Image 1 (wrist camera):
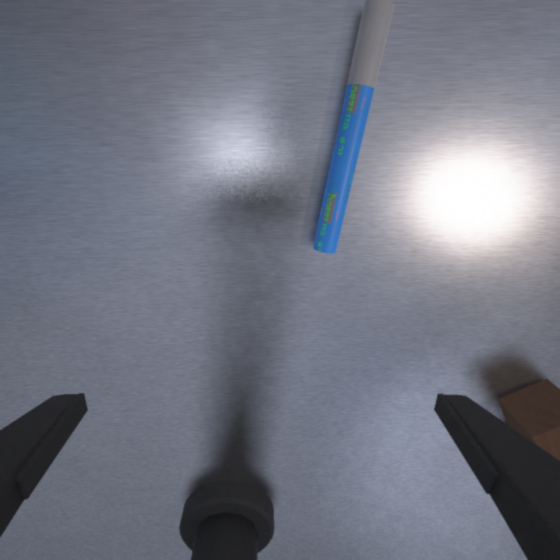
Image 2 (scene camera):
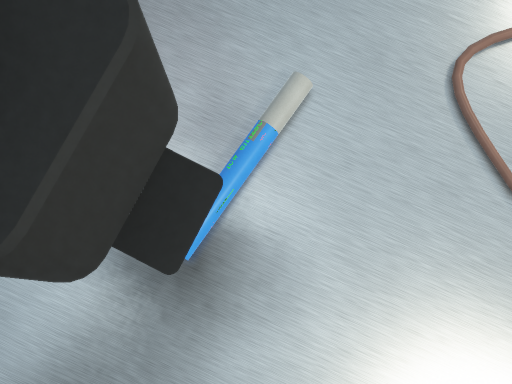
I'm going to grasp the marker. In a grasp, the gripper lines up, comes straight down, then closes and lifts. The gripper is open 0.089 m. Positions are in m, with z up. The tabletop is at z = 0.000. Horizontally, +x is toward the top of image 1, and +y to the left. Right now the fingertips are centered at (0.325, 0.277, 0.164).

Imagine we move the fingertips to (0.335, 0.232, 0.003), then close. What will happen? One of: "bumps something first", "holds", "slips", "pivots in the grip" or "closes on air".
holds

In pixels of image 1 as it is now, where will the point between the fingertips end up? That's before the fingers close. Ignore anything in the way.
(331, 224)

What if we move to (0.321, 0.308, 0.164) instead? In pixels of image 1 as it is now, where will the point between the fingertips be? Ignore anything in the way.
(143, 415)

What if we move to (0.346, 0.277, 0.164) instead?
(263, 329)

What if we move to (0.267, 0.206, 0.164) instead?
(484, 540)

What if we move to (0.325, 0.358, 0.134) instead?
(21, 342)
